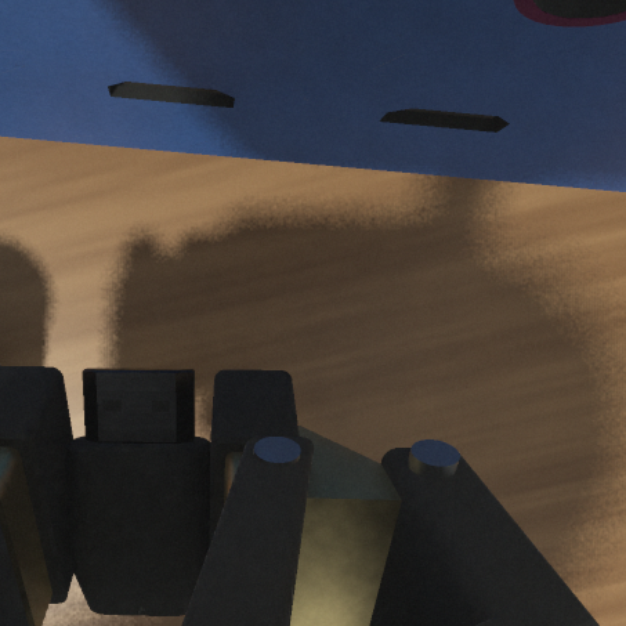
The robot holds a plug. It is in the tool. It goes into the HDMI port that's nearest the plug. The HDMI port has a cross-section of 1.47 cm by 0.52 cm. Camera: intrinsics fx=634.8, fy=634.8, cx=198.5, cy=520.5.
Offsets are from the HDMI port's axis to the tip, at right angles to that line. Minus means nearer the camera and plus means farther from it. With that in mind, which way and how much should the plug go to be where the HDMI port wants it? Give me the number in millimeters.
+2.0 mm
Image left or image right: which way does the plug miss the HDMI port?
Image left
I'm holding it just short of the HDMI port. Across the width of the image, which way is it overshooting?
To the left.
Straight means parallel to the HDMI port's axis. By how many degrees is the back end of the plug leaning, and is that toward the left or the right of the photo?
4.0°, toward the right.
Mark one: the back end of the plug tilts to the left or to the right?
right
